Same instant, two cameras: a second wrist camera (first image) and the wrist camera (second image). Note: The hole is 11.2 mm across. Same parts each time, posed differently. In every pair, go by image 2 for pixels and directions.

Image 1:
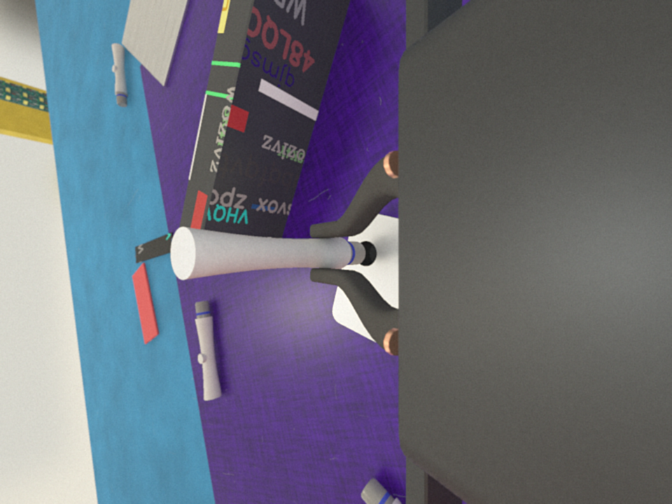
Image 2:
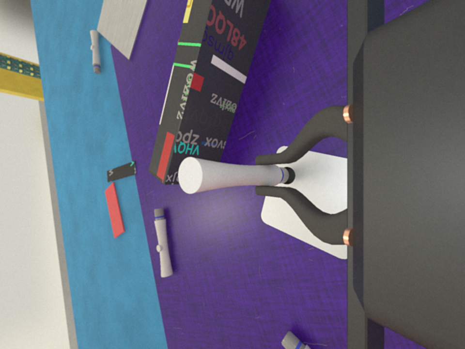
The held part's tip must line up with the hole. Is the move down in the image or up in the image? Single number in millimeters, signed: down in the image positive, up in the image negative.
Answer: 0
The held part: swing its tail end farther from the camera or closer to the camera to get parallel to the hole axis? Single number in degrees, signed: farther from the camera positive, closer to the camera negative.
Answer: -1
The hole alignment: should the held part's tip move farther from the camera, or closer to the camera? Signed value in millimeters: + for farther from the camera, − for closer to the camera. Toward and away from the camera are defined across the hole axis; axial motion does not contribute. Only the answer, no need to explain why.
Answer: 0
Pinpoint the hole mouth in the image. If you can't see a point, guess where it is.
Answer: (286, 175)
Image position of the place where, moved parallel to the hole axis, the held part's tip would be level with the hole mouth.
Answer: (286, 175)
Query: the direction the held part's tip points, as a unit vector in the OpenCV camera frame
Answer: [0.62, 0.00, 0.79]

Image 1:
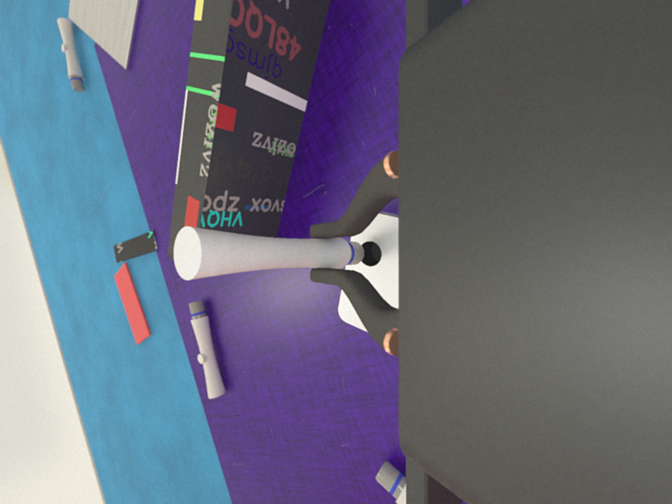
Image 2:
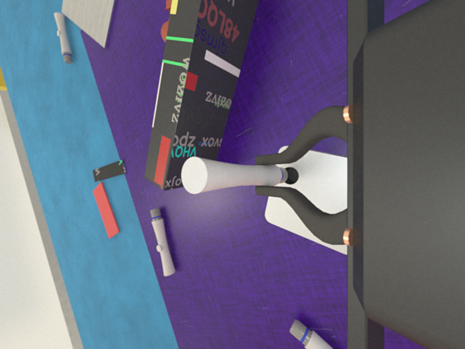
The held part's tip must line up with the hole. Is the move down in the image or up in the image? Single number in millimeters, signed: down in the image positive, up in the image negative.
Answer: 2
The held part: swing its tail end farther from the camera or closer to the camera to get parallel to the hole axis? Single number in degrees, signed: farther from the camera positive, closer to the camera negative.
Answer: 0
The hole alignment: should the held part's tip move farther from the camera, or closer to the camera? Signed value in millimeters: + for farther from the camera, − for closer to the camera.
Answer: -3
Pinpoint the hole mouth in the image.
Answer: (289, 175)
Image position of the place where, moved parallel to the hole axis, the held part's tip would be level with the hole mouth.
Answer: (284, 174)
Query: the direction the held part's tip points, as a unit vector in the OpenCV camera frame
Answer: [0.59, 0.00, 0.81]
